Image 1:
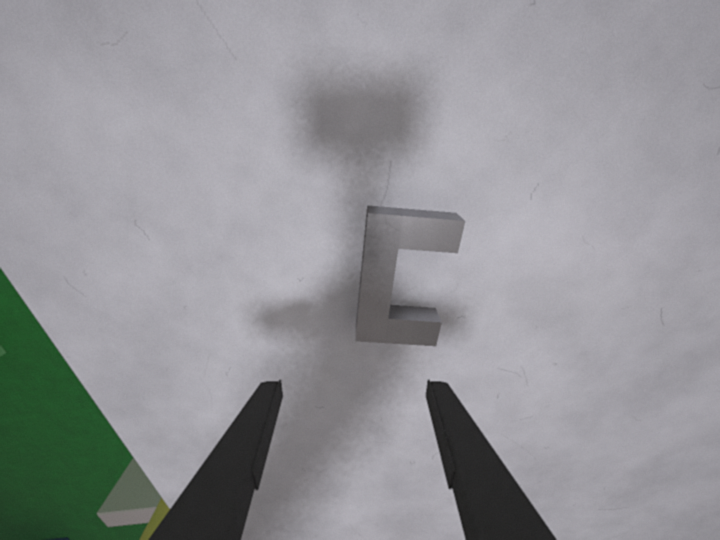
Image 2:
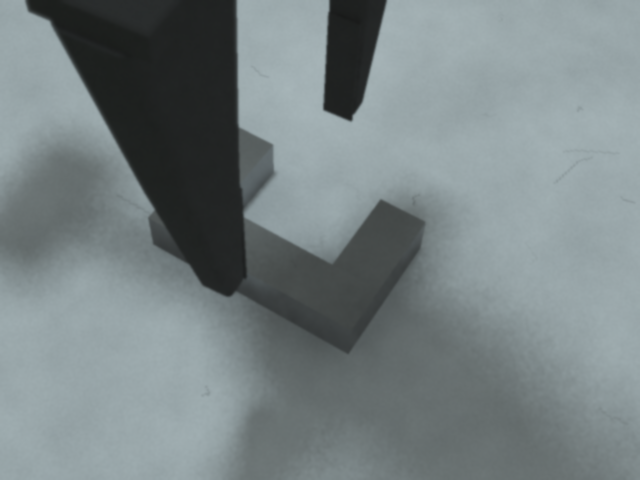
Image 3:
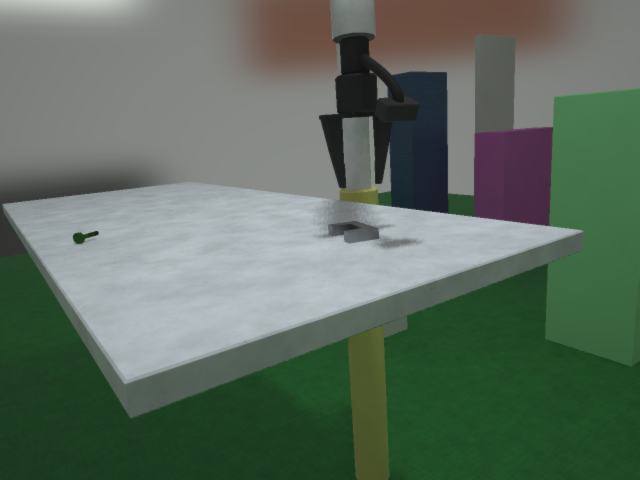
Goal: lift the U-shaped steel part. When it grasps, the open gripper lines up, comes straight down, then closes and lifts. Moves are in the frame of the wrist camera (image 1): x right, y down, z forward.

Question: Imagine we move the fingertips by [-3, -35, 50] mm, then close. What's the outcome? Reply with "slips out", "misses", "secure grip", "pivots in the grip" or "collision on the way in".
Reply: secure grip

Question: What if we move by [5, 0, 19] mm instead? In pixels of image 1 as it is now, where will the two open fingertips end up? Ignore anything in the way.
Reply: [304, 372] and [429, 372]
